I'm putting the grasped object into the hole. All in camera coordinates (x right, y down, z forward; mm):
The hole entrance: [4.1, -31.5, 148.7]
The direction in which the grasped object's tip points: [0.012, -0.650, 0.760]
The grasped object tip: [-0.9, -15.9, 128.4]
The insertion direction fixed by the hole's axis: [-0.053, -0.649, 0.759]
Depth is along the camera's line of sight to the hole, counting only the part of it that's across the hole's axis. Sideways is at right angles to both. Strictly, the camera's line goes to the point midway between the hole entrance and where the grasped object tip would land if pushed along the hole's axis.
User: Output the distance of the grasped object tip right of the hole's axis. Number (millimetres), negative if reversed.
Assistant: -6.2
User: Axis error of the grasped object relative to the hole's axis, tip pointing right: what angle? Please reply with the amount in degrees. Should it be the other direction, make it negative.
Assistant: 4
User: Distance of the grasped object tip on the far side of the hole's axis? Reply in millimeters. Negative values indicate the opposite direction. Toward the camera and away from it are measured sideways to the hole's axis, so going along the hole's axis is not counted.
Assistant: -2.0
